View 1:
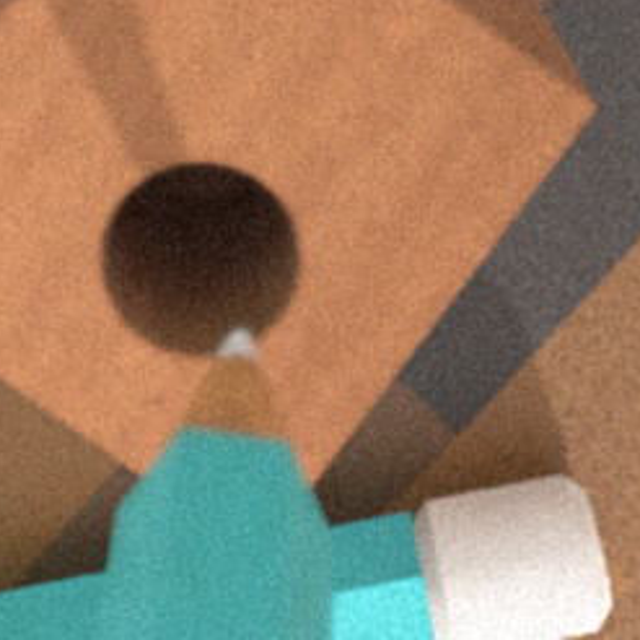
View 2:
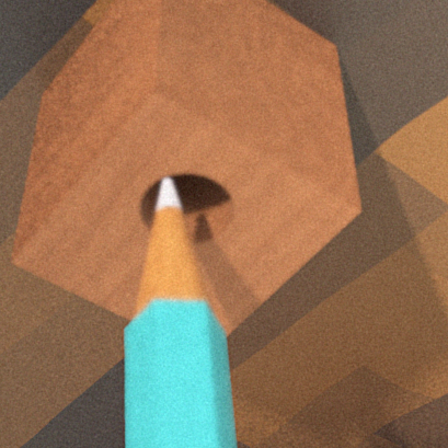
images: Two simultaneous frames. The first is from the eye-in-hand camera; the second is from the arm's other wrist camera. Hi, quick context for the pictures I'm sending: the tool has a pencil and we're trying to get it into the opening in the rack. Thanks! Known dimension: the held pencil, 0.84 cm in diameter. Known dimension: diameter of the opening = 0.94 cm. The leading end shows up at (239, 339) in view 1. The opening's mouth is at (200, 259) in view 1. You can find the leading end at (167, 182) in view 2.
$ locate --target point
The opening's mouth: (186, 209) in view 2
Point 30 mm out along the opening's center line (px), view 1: (214, 550)
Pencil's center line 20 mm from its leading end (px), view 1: (224, 529)
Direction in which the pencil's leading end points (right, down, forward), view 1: [0.06, -0.11, 0.99]
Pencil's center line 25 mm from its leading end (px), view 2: (178, 381)
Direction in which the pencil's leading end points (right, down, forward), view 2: [-0.06, -0.65, 0.76]
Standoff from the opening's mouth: 0 mm
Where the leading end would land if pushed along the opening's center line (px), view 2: (167, 180)
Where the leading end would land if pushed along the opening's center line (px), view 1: (239, 337)
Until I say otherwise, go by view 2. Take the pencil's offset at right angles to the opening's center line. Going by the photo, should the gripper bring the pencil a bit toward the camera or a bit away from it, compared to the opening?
A bit away from the camera, 4 mm.
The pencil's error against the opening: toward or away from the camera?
Toward
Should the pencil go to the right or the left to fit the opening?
It should go to the right.
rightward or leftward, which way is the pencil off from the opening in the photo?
leftward
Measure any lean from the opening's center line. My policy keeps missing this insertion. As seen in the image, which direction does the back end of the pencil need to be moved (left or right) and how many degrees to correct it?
Left, 3 degrees
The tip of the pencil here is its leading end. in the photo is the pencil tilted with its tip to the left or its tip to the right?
left
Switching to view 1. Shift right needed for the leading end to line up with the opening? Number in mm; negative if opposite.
-2
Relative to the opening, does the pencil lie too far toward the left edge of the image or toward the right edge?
It lies too far toward the right edge.
